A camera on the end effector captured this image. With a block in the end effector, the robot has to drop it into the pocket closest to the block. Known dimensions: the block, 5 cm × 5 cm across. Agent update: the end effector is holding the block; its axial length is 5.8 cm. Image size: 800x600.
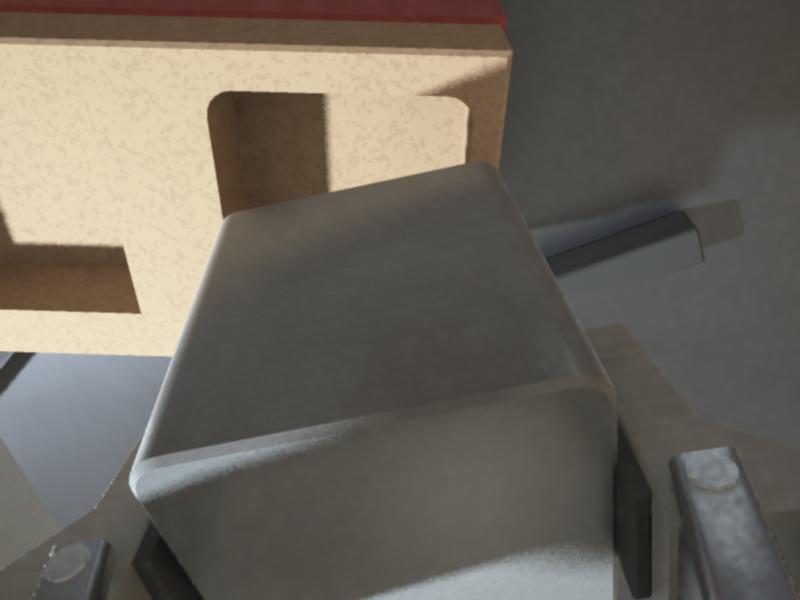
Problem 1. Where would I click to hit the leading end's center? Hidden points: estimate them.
(383, 303)

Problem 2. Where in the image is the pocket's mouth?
(342, 216)

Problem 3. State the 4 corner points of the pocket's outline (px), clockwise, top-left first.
(202, 89), (475, 97), (455, 317), (237, 310)

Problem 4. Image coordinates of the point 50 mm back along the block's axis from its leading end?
(403, 517)

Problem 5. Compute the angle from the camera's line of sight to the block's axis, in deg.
33.5°

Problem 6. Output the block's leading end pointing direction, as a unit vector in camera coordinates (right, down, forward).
[-0.07, -0.55, 0.83]

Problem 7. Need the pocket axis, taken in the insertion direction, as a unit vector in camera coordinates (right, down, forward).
[0.03, -0.58, 0.81]

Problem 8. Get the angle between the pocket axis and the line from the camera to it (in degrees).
28.2°

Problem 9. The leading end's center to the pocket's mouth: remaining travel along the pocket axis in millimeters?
23 mm

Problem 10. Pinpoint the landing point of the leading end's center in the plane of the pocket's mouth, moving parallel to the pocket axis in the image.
(387, 244)

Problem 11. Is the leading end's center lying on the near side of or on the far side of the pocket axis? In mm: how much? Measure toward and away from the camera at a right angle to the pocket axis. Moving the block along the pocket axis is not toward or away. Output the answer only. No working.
far side, 5 mm

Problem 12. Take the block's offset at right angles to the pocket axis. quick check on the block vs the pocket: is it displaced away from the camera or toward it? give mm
away from the camera, 5 mm

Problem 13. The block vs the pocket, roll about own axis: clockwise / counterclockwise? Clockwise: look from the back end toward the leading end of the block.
counterclockwise

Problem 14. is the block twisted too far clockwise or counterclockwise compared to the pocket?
counterclockwise

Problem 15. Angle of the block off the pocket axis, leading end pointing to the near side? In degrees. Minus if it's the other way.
-2.6

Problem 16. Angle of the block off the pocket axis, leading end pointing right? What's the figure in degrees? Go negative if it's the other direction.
-5.0

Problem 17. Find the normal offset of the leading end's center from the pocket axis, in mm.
12 mm

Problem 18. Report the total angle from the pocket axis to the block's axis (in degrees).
5.7°
